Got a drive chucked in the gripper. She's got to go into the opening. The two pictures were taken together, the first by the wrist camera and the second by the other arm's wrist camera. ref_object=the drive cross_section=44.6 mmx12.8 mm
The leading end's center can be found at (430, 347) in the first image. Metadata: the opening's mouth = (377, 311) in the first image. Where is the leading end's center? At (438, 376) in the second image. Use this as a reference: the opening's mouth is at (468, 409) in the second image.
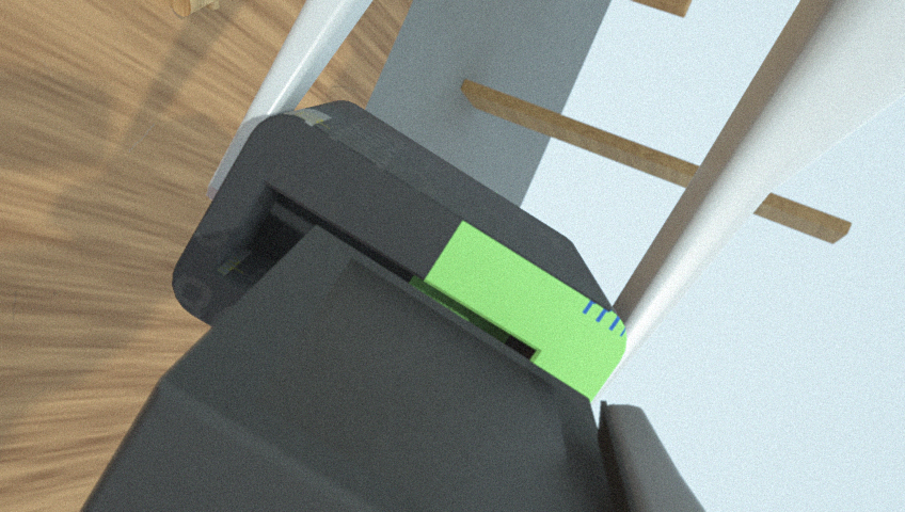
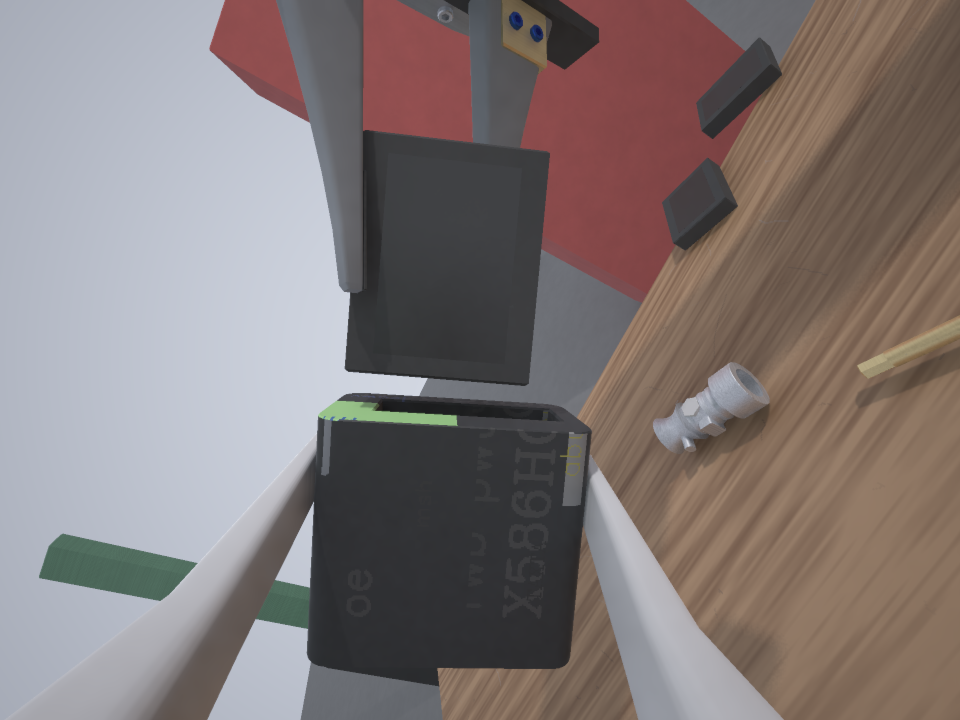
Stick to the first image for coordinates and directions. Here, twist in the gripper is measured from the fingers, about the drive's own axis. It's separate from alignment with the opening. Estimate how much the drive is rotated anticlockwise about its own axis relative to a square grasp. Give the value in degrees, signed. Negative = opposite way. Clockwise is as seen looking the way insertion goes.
-32
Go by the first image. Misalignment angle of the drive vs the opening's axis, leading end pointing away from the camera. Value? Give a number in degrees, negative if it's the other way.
-1
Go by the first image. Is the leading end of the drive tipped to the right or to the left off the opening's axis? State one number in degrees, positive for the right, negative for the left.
1
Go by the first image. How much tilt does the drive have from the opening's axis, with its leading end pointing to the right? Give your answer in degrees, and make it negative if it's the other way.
1
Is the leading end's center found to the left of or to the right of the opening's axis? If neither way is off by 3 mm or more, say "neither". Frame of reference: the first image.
Right
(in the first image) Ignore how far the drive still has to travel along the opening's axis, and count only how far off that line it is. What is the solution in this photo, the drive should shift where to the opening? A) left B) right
A
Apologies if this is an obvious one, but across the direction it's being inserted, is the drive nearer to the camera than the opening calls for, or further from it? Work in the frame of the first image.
further
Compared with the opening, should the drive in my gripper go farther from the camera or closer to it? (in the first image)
It should go closer to the camera.
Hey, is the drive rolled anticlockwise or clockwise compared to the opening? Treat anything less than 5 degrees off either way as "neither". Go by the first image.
neither
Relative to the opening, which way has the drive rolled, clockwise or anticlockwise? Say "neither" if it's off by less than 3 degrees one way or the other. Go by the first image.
neither
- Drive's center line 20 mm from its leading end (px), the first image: (418, 405)
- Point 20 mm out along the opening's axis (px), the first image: (361, 355)
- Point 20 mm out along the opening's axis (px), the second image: (473, 334)
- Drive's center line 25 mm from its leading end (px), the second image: (446, 279)
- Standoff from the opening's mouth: 8 mm
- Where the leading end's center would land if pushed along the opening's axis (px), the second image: (436, 409)
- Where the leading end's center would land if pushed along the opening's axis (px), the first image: (432, 329)
